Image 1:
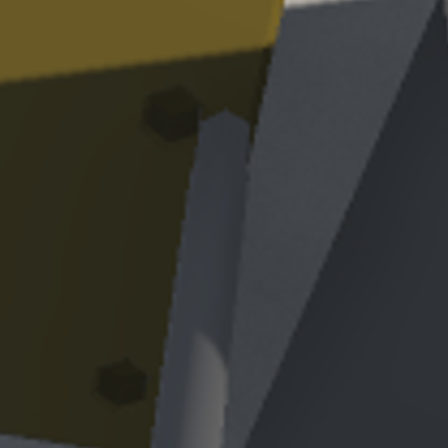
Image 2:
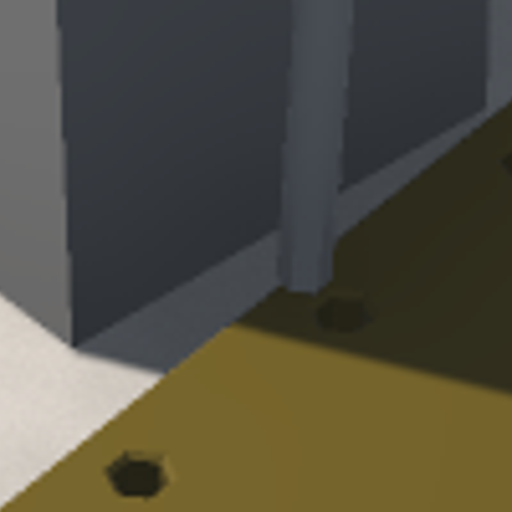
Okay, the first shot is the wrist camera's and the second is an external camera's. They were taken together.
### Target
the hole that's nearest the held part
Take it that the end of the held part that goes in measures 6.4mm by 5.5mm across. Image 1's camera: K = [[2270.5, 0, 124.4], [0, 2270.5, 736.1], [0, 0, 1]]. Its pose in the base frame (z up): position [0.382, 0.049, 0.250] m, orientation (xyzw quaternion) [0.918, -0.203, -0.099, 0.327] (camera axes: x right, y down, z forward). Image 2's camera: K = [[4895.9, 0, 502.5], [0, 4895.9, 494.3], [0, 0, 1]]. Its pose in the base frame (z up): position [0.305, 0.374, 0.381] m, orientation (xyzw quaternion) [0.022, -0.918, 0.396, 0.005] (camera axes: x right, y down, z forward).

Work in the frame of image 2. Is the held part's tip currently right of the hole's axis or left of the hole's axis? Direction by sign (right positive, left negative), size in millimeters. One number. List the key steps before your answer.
Tip at (303, 279), hole at (342, 310)
Gap along the axis ≈ 1.3 mm
Pushed straight in, it lands at (303, 288)
Its miss has a component of 38.4 px left
Scale that way ≈ 8.71 px/mm
Offset = 38.4 / 8.71 = 4.4 mm
Answer: -4.4

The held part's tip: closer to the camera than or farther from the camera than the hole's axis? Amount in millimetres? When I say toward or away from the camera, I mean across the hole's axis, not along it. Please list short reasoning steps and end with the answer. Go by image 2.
Image 2: tip at (303, 279), hole at (342, 310)
Image 1: tip at (225, 134), hole at (174, 118)
Let g be the gap along the axis, d the offset away from image 2's camera, and s the offset to the right in image 2
s ≈ -4.4 mm
In image 2 it looks 3.5 mm out along the axis: 0.75 g + 0.66 d = 3.5
In image 1 it looks 5.8 mm across the axis (right is positive): 0.54 d - 0.84 s = 5.8
Solving: g = 1.2 mm, d = 3.9 mm
Answer: 3.9 mm farther

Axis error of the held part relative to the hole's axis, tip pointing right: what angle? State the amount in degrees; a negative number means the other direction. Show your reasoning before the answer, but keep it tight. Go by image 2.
Tip at (303, 279)
30 mm back along its center line: (319, 72)
If it were straight, that would be at (303, 74)
The difference has a component of 15.6 px right
At about 9.03 px/mm, that's 15.6 / 9.03 = 1.7 mm
Its back end leans asin(1.7 / 30) = 3° that way, so its tip points left
Answer: -3
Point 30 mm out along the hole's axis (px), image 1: (165, 245)
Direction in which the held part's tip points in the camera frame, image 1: [0.09, -0.67, 0.74]
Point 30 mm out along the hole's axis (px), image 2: (343, 105)
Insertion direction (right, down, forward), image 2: [-0.03, 0.73, 0.69]
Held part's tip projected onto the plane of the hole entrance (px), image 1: (225, 129)

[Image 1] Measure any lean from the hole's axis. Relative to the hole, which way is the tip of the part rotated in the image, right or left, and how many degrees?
Right, 2 degrees

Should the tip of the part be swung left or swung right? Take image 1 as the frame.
It should be swung left.
